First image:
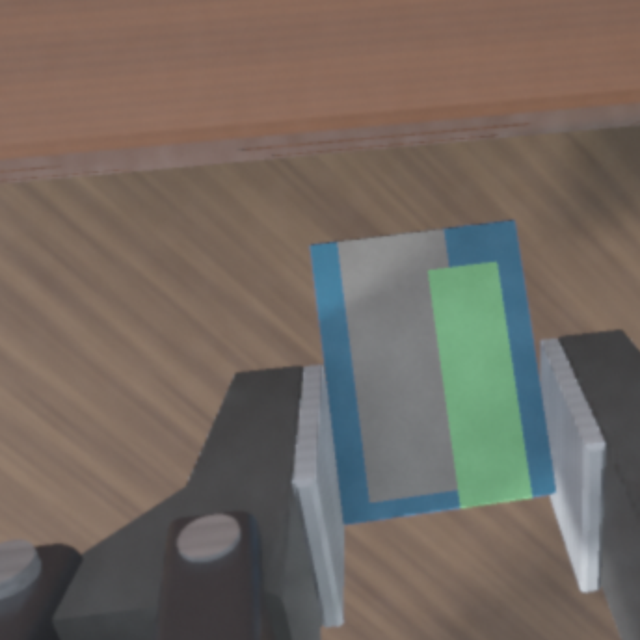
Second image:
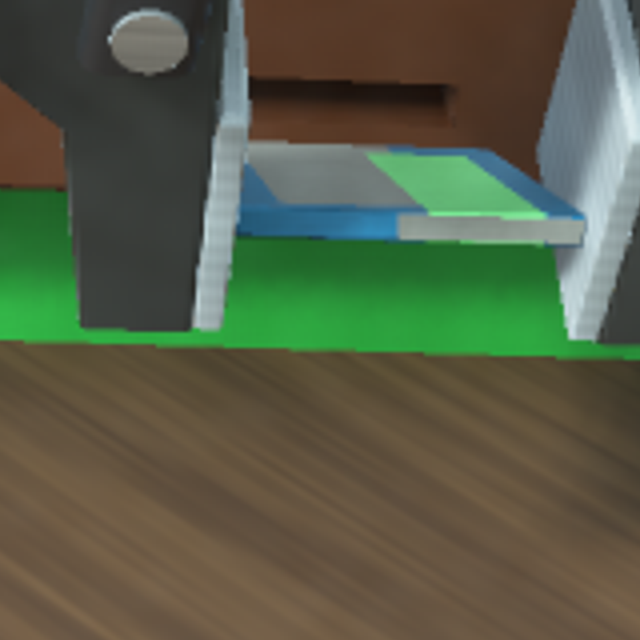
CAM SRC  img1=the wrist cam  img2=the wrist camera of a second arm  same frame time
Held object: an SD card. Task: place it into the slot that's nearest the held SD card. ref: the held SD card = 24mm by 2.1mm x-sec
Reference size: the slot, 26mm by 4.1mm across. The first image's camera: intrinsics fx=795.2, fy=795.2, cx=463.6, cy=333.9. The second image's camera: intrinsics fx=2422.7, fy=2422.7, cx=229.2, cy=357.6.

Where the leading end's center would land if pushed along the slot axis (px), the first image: [403, 143]
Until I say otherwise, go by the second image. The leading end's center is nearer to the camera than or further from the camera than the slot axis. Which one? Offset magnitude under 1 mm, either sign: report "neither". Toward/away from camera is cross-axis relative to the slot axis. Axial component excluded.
neither
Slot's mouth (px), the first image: [386, 145]
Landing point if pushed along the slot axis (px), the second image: [327, 100]
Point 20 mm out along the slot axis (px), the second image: [327, 215]
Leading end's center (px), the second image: [340, 157]
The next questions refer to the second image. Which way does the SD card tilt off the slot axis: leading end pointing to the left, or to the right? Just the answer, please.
Left
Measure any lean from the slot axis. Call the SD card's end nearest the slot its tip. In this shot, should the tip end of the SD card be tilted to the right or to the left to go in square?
It should be tilted to the right.
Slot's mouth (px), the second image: [303, 101]
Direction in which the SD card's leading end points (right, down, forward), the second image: [-0.11, -0.23, 0.97]
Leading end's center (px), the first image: [413, 233]
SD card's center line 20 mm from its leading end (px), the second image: [382, 197]
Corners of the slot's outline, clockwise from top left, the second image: [150, 72], [459, 85], [453, 128], [147, 116]
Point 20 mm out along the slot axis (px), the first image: [405, 316]
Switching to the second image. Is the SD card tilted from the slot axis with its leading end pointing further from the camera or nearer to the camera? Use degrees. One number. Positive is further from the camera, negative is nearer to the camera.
+18
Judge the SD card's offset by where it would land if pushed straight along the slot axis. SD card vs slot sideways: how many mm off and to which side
1.9 mm, right
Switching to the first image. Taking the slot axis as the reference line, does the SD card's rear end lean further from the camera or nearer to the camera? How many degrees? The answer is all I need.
Nearer, 19°
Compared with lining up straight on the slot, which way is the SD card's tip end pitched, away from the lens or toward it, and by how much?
Away from the lens, 19°
